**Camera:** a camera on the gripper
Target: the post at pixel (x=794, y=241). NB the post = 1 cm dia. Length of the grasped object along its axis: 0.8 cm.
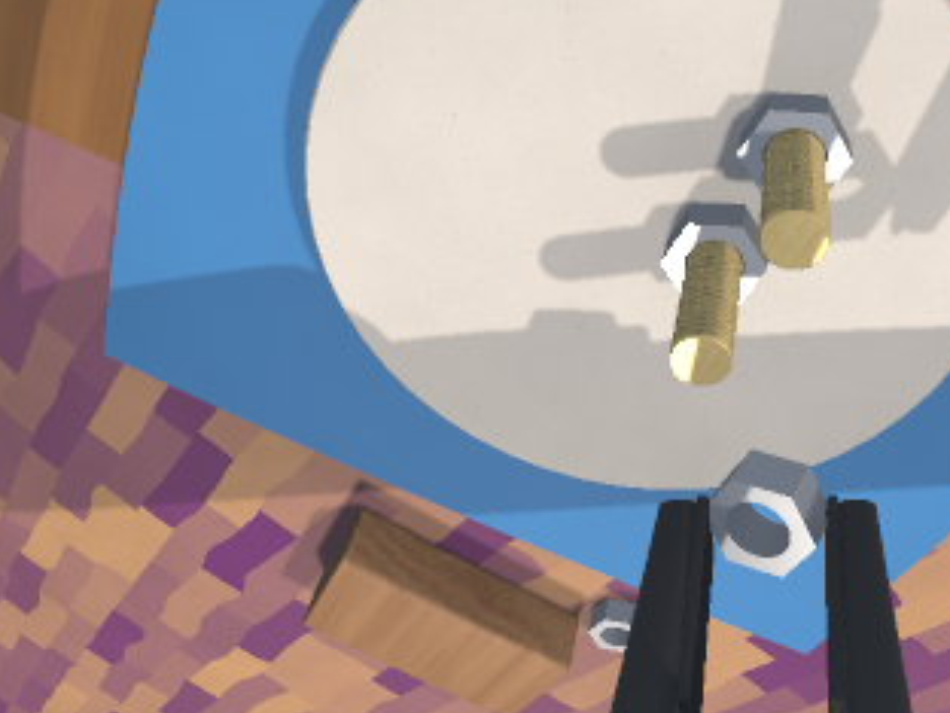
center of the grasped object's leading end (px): (777,497)
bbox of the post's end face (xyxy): [758, 210, 829, 271]
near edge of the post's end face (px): (795,210)
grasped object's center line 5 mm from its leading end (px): (766,516)
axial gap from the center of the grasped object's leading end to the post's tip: 9.6 mm
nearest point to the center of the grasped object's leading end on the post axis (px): (793,278)
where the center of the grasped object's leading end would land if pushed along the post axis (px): (778,454)
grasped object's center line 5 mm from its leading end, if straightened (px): (776,520)
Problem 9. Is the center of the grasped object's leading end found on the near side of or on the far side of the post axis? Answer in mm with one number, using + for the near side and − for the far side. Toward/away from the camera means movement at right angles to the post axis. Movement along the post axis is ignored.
-39.7
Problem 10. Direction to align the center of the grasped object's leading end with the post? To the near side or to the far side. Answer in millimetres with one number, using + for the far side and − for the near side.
-39.7
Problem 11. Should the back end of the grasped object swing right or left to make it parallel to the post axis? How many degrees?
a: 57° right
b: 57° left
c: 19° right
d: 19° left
c
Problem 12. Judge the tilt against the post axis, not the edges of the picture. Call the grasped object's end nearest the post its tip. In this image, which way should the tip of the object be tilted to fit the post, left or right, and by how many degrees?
Left, 19 degrees
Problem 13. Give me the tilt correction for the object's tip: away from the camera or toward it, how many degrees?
Toward the camera, 7°
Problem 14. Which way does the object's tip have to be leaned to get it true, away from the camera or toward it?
Toward
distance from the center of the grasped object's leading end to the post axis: 39.7 mm
